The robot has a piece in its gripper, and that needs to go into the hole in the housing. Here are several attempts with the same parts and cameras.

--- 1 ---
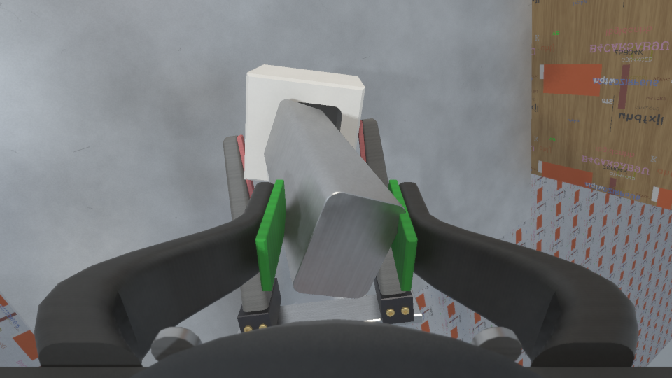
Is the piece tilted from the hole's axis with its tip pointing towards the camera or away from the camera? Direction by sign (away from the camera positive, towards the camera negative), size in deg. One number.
0

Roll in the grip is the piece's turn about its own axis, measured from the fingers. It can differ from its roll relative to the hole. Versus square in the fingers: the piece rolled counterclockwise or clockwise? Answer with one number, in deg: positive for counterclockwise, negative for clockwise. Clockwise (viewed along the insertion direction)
-21

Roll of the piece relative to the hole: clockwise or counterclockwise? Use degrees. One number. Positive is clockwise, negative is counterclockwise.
14
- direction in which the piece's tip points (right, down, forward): [-0.26, -0.44, 0.86]
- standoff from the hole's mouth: 4 mm

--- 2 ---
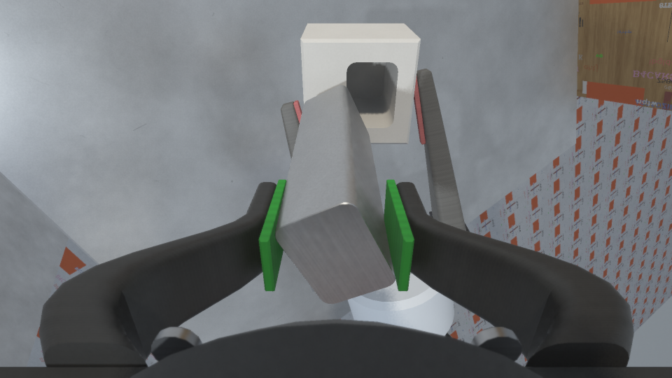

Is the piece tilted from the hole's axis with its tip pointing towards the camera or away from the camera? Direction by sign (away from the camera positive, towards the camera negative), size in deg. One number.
0

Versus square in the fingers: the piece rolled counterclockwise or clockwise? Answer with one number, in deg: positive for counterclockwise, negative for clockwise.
26

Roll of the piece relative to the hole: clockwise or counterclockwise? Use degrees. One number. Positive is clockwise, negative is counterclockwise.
-26
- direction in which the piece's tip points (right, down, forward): [0.00, -0.54, 0.84]
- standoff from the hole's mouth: 13 mm

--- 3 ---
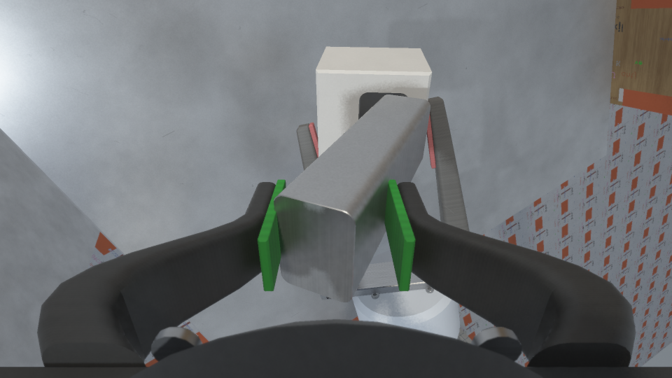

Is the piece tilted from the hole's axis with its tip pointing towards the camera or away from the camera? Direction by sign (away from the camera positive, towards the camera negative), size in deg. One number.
6

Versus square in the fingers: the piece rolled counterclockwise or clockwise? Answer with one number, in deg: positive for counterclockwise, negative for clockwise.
-1

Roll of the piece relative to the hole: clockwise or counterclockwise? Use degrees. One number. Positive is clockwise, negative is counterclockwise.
0
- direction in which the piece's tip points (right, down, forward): [0.40, -0.47, 0.79]
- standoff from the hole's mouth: 16 mm

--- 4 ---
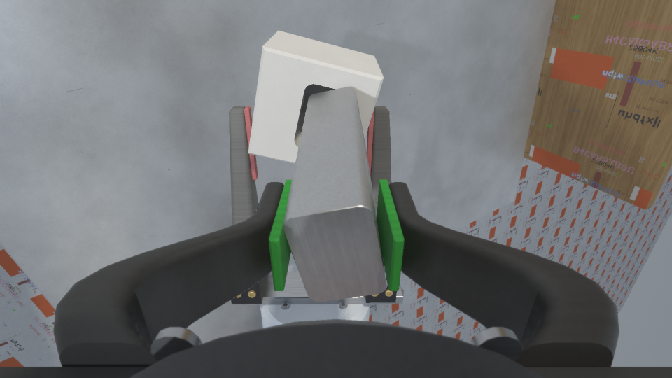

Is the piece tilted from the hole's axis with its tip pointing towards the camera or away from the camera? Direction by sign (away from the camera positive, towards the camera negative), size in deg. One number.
-1

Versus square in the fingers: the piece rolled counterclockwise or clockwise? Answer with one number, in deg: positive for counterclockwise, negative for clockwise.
12

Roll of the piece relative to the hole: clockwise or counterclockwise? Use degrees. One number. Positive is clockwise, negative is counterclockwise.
-26
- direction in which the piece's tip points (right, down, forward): [0.00, -0.54, 0.84]
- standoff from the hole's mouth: 2 mm

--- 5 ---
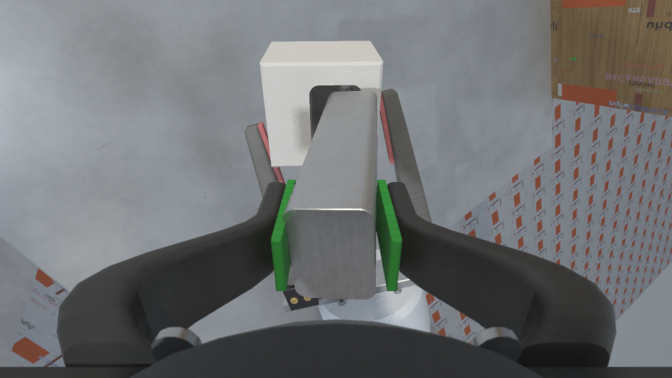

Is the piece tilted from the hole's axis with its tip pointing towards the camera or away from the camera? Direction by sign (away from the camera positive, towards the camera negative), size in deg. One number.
2

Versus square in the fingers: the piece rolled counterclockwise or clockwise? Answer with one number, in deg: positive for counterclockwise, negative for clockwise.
4

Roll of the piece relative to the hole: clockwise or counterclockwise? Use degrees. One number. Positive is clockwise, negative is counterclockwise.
-4
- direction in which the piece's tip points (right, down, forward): [0.10, -0.53, 0.84]
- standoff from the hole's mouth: 4 mm
